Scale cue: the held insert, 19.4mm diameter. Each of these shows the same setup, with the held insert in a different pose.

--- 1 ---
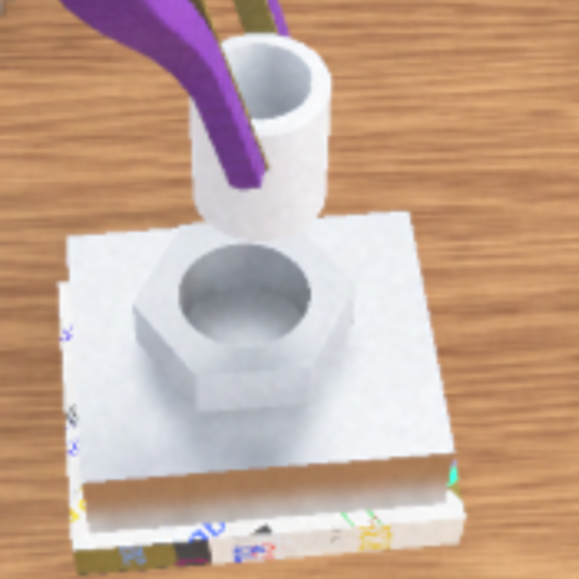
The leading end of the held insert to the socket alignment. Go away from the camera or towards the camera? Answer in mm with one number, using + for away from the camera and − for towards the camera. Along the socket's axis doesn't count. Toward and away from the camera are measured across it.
0.3
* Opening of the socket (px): (244, 294)

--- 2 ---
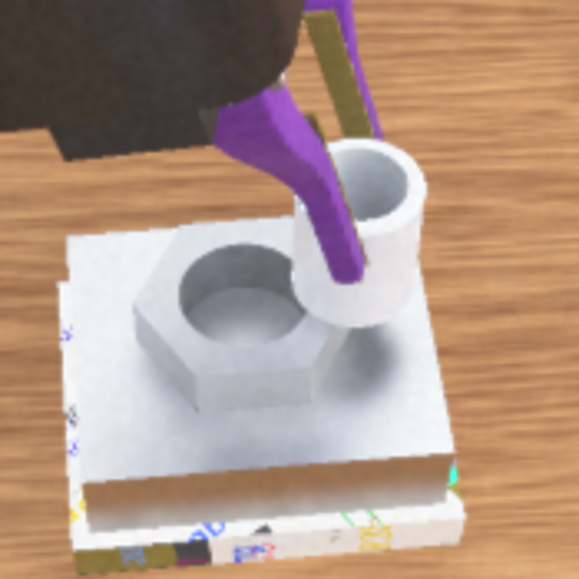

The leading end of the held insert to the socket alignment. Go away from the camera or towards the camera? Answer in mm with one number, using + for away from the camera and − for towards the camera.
-3.1
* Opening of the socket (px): (244, 294)
